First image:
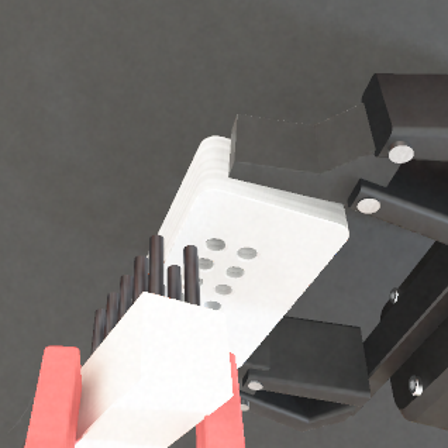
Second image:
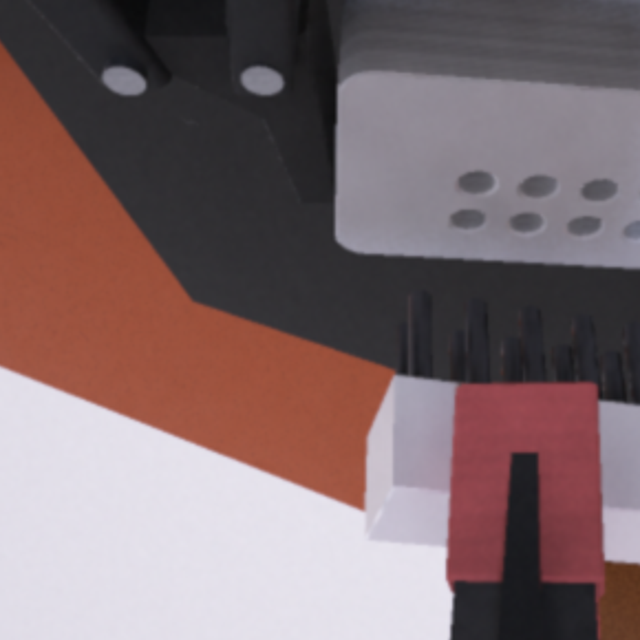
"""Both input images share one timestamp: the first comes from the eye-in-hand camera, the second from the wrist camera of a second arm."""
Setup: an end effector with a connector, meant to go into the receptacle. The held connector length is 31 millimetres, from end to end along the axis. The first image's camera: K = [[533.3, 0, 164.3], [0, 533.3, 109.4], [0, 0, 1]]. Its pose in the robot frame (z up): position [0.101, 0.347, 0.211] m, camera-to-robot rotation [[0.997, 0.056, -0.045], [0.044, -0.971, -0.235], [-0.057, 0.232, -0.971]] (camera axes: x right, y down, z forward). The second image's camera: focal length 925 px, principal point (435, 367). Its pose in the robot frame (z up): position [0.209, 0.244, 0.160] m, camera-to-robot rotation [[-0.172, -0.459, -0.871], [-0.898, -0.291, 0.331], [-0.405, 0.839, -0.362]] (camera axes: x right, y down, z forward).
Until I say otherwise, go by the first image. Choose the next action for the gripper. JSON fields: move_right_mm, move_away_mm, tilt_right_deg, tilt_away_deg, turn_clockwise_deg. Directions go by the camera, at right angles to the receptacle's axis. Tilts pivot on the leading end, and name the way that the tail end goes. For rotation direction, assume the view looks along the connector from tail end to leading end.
{"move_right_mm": 15.8, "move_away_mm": 11.0, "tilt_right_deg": -5, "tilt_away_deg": -1, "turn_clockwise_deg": -9}
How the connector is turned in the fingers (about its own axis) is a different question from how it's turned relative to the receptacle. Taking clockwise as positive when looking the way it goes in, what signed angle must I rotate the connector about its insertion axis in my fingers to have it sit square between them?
-23°
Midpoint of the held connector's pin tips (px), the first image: (143, 282)
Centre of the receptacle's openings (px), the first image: (208, 287)
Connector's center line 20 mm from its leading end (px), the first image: (139, 370)
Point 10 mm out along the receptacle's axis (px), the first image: (207, 323)
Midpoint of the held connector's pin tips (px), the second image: (520, 327)
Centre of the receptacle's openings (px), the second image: (591, 211)
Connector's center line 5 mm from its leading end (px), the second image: (522, 356)
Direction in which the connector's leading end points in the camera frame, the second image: [-0.01, -0.85, 0.53]
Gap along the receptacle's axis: 8.2 mm
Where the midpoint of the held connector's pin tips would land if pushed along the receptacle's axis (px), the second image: (517, 279)
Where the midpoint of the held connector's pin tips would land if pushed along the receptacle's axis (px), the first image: (147, 253)
